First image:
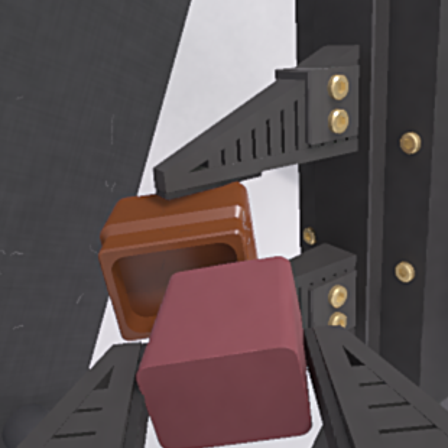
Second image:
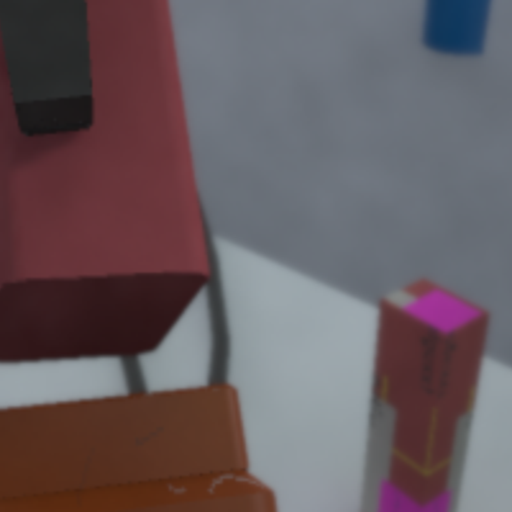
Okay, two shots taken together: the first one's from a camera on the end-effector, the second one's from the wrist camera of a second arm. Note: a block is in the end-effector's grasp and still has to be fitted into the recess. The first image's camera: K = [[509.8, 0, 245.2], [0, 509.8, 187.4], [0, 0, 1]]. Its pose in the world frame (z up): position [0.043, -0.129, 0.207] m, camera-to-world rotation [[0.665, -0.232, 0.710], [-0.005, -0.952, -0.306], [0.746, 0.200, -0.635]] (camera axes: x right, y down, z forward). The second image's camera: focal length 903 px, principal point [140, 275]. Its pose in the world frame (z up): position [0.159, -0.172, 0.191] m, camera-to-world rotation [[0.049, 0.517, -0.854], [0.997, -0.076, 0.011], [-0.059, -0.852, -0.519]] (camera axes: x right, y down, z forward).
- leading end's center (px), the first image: [236, 300]
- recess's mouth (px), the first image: [179, 289]
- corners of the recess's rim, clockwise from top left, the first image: [107, 259], [234, 240], [248, 317], [129, 335]
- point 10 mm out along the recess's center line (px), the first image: [174, 321]
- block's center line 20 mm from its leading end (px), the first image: [227, 379]
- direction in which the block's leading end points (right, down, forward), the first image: [0.04, -0.34, 0.94]
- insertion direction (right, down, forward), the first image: [-0.03, -0.35, 0.94]
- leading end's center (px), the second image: [88, 324]
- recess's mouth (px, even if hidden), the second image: [89, 419]
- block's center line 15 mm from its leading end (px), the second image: [71, 150]
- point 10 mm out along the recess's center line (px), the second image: [77, 307]
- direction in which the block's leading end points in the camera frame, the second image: [0.12, 0.94, -0.33]
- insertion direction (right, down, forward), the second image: [0.13, 0.96, -0.26]
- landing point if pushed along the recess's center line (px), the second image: [97, 402]
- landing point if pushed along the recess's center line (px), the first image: [235, 282]
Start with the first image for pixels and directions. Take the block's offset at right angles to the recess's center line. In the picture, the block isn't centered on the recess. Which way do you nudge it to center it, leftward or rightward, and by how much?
Leftward, 10 mm
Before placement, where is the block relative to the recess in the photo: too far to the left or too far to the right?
It's too far to the right.
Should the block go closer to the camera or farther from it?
Farther
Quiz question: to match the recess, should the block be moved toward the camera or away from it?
Away from it
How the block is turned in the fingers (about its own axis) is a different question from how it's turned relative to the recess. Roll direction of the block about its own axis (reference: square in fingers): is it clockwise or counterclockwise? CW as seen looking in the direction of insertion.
counterclockwise
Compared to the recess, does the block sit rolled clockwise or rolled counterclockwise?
counterclockwise
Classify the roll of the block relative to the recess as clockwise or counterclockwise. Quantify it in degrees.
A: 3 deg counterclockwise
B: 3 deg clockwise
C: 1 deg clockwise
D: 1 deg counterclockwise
A
